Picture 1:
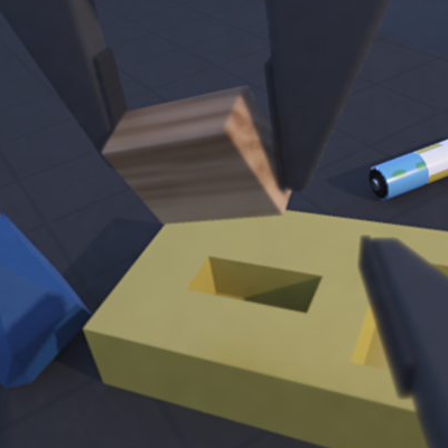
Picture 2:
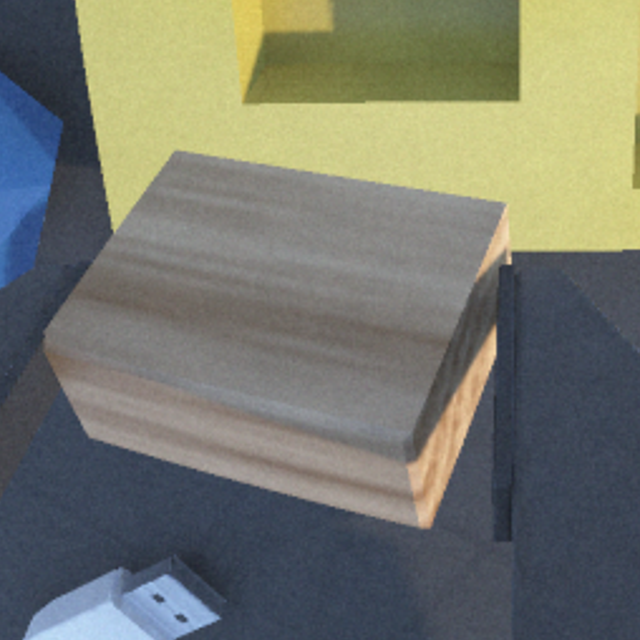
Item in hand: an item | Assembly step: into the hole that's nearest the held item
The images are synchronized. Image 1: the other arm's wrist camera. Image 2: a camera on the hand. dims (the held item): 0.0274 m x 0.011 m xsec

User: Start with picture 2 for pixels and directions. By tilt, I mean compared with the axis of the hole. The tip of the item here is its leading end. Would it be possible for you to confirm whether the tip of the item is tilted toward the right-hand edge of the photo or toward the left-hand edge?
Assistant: It is tilted toward the right-hand edge.
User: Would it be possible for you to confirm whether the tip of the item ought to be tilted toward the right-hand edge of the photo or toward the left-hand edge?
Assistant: It ought to be tilted toward the left-hand edge.
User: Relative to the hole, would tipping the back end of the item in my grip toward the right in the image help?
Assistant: Yes
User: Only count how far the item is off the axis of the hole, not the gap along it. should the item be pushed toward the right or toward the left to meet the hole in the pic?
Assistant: toward the left
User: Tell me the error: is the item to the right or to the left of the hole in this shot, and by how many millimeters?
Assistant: To the right, 2.2 millimeters
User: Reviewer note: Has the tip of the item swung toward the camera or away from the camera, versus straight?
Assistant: The tip has swung 20° toward the camera.
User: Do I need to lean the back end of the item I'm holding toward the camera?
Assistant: Yes.
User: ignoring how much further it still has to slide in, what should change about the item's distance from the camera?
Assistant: make it closer
